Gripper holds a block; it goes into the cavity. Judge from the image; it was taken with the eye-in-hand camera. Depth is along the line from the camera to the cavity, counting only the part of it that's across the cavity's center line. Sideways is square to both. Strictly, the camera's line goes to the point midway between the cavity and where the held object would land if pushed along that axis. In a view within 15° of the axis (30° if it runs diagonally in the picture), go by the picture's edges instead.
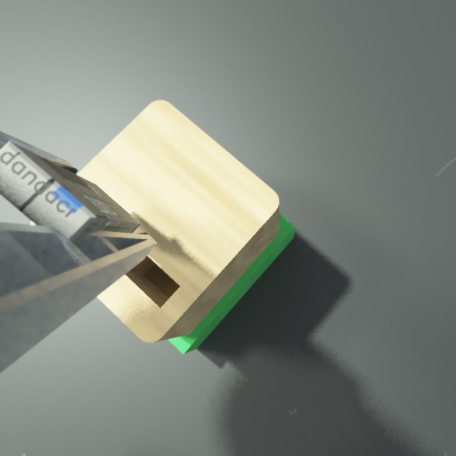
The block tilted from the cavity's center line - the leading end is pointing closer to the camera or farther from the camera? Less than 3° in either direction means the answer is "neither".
farther
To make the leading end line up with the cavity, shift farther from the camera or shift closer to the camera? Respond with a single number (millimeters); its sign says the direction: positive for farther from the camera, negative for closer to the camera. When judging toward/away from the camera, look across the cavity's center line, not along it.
-15.1
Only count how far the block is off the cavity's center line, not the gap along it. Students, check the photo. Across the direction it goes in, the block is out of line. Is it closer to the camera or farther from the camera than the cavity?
Farther
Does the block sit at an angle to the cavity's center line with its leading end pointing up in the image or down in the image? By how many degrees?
up, 5°
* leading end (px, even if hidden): (110, 213)
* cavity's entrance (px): (148, 276)
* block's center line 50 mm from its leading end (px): (60, 201)
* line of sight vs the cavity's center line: 17°
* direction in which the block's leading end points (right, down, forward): [-0.20, 0.06, 0.98]
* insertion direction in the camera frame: [0.00, 0.25, 0.97]
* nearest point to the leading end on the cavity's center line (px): (136, 272)
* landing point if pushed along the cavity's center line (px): (124, 221)
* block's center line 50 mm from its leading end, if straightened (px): (5, 148)
